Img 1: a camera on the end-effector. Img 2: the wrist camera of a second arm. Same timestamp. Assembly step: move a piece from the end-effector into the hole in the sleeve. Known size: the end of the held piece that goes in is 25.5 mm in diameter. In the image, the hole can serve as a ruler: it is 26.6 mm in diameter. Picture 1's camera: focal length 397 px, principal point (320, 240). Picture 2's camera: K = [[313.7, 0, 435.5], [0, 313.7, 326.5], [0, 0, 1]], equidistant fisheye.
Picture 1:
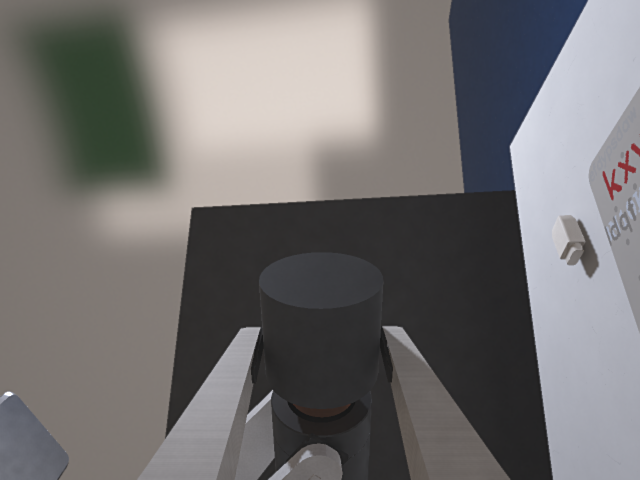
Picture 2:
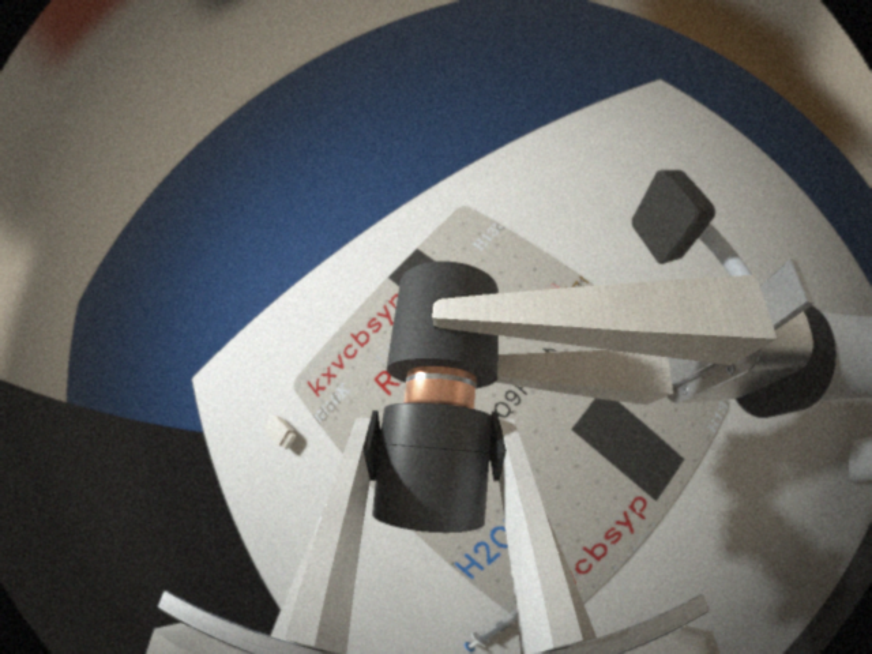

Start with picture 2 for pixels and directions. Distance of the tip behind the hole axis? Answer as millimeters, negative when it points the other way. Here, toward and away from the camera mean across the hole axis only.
0.2
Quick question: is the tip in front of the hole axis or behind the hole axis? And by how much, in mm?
0.2 mm behind
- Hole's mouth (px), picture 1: (321, 395)
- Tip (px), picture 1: (322, 392)
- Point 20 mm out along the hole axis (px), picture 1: (321, 352)
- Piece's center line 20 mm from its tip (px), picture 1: (321, 348)
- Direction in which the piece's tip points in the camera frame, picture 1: [0.01, 0.93, 0.36]
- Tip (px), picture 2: (439, 409)
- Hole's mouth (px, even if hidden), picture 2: (437, 413)
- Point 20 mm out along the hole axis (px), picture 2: (441, 360)
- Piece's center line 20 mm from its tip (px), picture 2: (443, 357)
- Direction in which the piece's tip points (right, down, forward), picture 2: [-0.09, 0.91, -0.42]
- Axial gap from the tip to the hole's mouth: 1.7 mm
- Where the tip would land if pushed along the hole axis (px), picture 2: (438, 413)
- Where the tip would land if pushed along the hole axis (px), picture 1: (322, 396)
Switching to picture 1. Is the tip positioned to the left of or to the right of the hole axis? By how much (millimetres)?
0.3 mm right
